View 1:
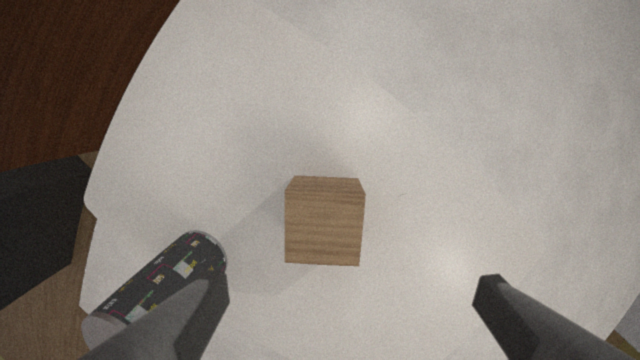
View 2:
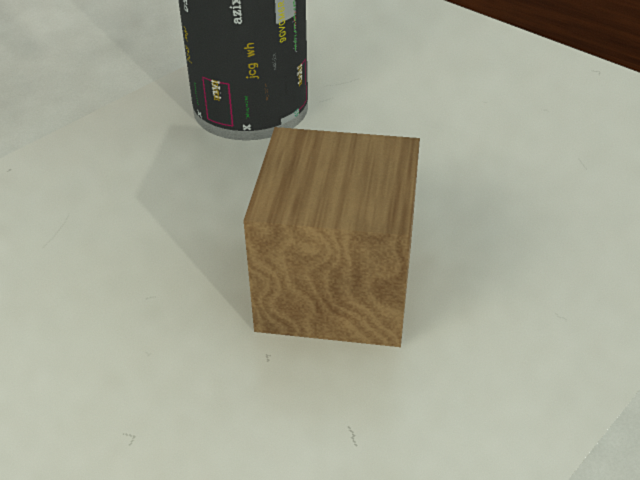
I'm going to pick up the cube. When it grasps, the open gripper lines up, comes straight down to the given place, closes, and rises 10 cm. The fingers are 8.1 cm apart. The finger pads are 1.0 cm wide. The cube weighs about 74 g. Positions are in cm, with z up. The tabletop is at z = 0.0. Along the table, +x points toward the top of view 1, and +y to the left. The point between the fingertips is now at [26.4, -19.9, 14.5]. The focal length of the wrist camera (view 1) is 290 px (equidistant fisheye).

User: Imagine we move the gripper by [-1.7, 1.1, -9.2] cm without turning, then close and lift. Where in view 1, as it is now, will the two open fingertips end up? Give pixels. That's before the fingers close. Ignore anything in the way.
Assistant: [262, 231] and [390, 235]

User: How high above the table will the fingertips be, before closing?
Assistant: 5.4 cm

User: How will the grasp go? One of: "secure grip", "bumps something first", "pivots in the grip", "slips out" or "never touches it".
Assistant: never touches it

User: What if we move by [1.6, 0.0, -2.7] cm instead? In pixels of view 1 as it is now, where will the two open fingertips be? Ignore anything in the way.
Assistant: [246, 214] and [453, 220]

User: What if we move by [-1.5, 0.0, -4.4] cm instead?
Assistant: [261, 265] and [430, 269]
